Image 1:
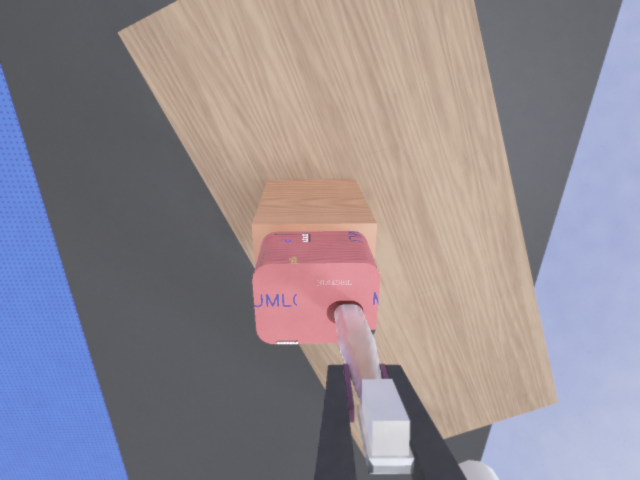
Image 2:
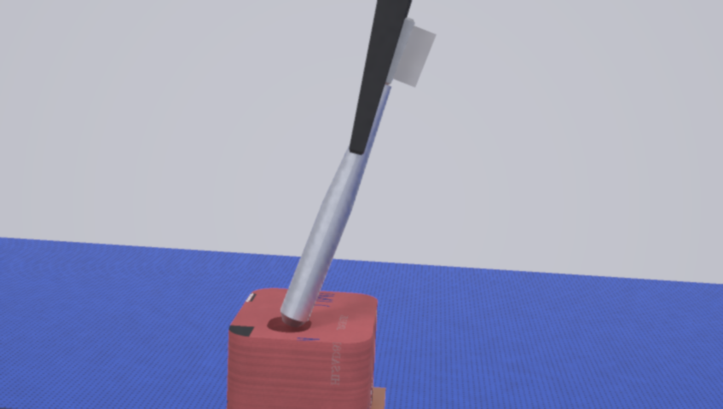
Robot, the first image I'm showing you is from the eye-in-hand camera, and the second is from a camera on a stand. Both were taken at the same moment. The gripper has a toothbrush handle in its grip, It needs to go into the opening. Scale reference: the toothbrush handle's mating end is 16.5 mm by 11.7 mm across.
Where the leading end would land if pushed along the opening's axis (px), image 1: (347, 311)
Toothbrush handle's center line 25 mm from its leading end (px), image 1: (352, 326)
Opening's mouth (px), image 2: (289, 324)
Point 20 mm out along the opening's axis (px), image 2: (291, 275)
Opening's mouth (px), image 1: (345, 312)
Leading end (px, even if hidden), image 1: (348, 312)
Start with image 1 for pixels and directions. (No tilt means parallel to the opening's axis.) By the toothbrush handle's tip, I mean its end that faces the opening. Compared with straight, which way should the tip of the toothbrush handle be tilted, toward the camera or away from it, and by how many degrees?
Toward the camera, 19°
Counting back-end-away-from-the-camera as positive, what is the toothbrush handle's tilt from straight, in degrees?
-19 degrees
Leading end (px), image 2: (291, 322)
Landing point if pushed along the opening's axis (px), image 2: (291, 325)
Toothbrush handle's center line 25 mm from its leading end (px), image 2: (314, 264)
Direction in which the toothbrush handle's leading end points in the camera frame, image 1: [-0.01, -0.10, 0.99]
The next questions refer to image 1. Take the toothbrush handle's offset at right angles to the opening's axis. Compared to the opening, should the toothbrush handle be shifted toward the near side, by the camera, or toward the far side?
Toward the far side, 0.7 mm.
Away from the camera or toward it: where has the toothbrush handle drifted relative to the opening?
Toward it
